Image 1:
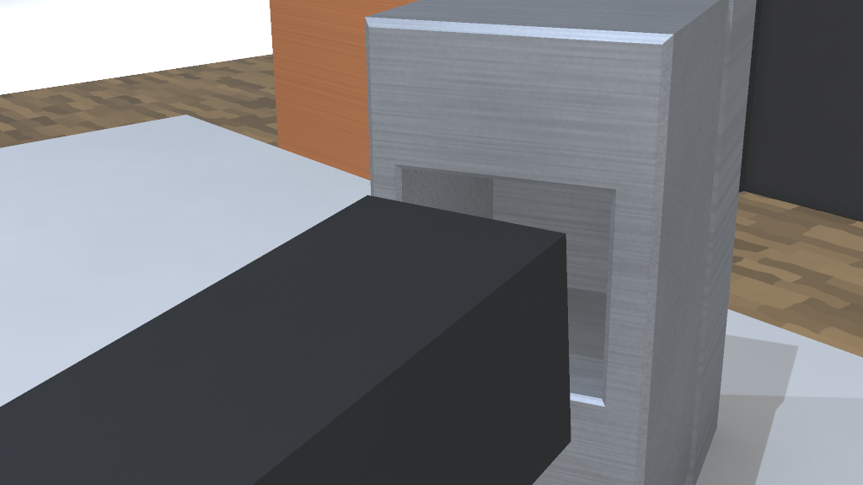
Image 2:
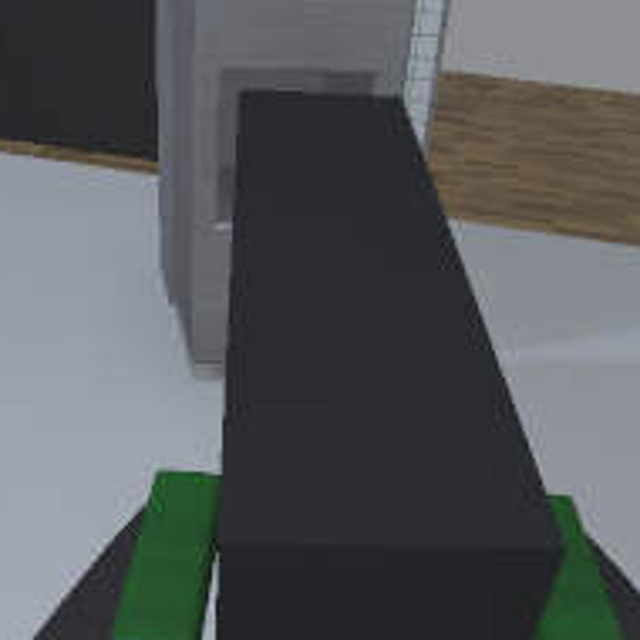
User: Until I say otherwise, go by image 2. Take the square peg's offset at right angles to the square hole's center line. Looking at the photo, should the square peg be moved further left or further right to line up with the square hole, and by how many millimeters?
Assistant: Further left, 1 mm

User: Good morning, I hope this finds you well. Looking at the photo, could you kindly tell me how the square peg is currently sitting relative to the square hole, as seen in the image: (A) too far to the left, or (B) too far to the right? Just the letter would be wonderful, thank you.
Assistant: B

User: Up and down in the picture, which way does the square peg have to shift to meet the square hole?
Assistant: Down

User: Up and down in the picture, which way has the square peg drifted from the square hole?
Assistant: Up

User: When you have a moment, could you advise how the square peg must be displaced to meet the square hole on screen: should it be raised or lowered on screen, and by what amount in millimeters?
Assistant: Lowered, 1 mm

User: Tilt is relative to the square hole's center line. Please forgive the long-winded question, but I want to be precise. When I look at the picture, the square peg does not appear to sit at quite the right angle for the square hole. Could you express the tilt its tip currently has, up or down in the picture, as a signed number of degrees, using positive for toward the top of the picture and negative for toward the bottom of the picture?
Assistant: +5°

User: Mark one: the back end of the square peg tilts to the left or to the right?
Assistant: left

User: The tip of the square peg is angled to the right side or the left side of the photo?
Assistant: It is angled to the right side.
